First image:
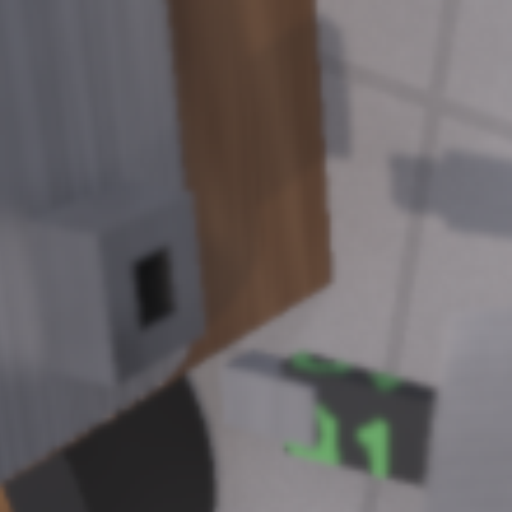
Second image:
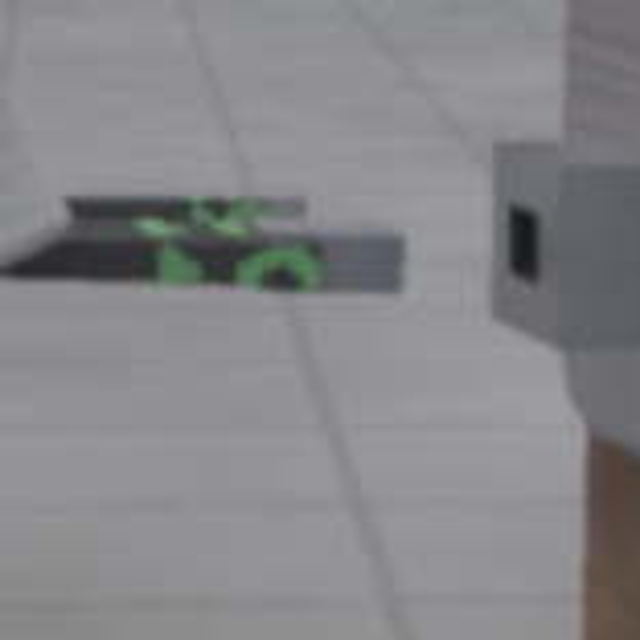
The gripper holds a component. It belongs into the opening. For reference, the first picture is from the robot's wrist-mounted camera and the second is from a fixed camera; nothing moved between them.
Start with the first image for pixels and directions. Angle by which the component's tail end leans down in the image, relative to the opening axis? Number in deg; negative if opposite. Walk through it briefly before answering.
Tip at [236, 386]
10 mm back along its center line: [352, 417]
If it were straight, that would be at [356, 414]
The difference has a component of 3.6 px down in the image
At about 14.7 px/mm, that's 3.6 / 14.7 = 0.2 mm
Its tail end leans asin(0.2 / 10) = 1° that way, so its tip points up in the image
Final answer: +1

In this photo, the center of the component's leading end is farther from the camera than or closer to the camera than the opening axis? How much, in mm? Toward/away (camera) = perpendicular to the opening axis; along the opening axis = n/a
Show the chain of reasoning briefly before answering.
The first image: tip at [236, 386], opening at [154, 287]
The second image: tip at [393, 257], opening at [524, 244]
Let g be the gap along the axis, d the offset away from the first image's camera, and s the offset downward in the first image
s ≈ 5.5 mm
In the first image it looks 6.9 mm out along the axis: 0.79 g + 0.62 d - 0.02 s = 6.9
In the second image it looks 0.5 mm across the axis (down is positive): 0.79 d - 0.62 s = 0.5
Solving: g = 5.0 mm, d = 4.9 mm
Final answer: Farther, 4.9 mm

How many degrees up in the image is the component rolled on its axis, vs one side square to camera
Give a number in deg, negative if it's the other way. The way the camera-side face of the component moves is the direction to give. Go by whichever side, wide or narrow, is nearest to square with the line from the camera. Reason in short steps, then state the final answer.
Across its tip, its midline runs from [234, 356] to [238, 415]
Square to the camera, that would run from [245, 355] to [227, 417]
So it's rolled about 30° down in the image
Final answer: -30
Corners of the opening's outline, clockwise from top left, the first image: [131, 261], [169, 243], [176, 312], [139, 332]
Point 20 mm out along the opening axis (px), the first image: [402, 339]
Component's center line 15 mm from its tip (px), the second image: [119, 251]
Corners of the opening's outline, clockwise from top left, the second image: [509, 201], [540, 214], [539, 287], [508, 273]
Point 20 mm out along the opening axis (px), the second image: [150, 253]
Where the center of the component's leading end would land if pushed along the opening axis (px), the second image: [481, 255]
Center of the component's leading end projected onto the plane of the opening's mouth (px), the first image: [179, 373]

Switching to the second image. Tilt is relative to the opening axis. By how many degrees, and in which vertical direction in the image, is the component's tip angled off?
3° down

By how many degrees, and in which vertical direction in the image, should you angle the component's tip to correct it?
3° up
